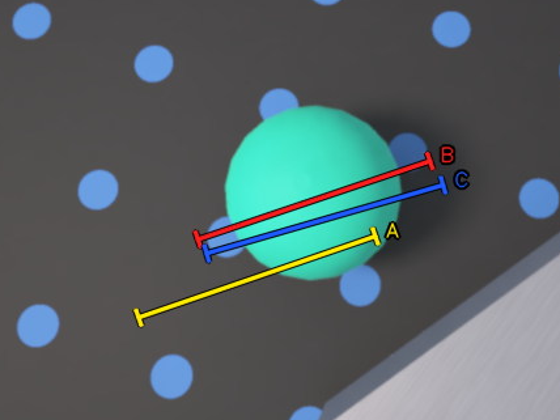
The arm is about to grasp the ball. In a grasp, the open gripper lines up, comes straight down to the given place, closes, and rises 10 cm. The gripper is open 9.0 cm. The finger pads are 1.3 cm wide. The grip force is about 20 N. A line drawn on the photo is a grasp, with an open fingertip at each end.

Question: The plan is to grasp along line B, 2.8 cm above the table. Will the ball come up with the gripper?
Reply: Yes
